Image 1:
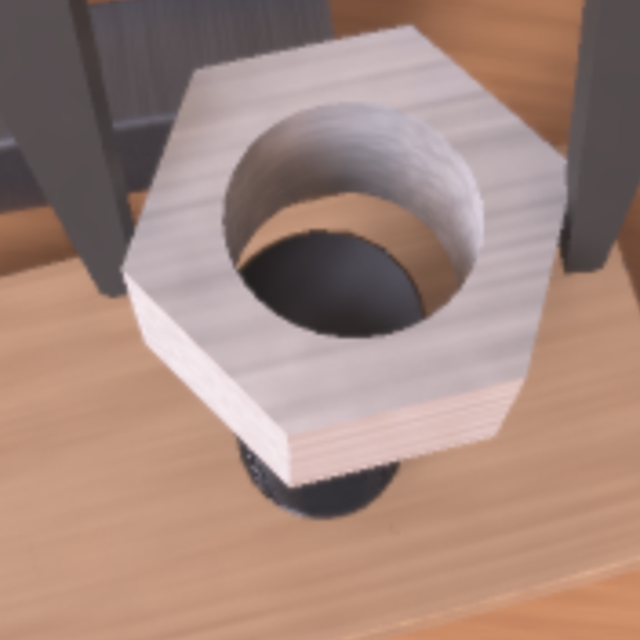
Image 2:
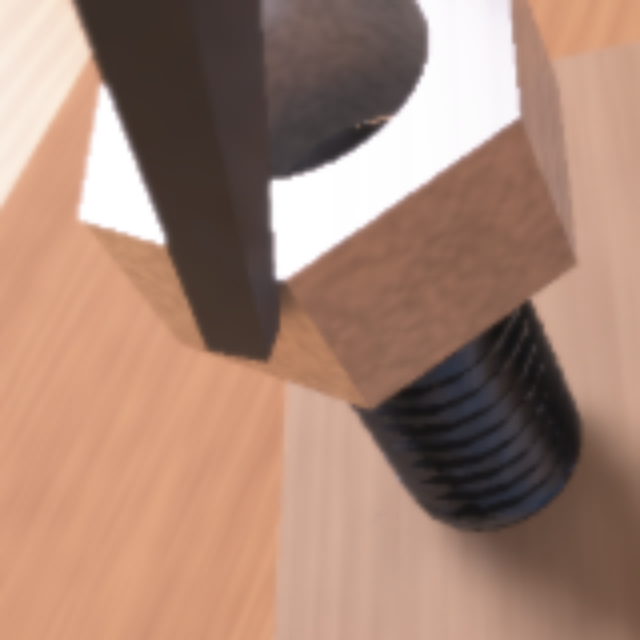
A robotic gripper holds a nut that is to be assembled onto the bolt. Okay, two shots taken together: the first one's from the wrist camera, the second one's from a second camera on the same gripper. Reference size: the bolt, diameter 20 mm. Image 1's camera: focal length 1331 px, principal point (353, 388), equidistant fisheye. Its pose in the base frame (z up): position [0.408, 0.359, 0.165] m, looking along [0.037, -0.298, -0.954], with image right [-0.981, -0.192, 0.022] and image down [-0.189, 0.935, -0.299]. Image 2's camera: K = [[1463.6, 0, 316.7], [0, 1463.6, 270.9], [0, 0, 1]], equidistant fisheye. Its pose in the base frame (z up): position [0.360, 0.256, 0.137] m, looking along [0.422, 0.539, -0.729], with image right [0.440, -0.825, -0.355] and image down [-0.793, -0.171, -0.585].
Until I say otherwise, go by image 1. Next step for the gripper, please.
Move the nut 2.1 mm left and 2.3 mm towards the camera. Then slide it straight on.
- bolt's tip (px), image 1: (321, 324)
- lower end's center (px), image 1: (345, 295)
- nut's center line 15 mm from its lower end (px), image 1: (352, 226)
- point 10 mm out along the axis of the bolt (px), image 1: (321, 282)
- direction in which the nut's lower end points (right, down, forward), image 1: [-0.04, 0.30, 0.95]
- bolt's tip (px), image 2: (360, 203)
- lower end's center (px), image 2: (373, 213)
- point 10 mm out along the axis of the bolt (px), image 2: (316, 123)
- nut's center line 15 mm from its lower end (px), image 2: (304, 89)
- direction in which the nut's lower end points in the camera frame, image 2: [0.36, 0.57, 0.74]
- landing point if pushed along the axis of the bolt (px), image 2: (379, 224)
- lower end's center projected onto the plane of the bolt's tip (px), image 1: (345, 300)
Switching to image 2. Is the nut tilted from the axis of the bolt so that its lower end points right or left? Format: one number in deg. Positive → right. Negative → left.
1
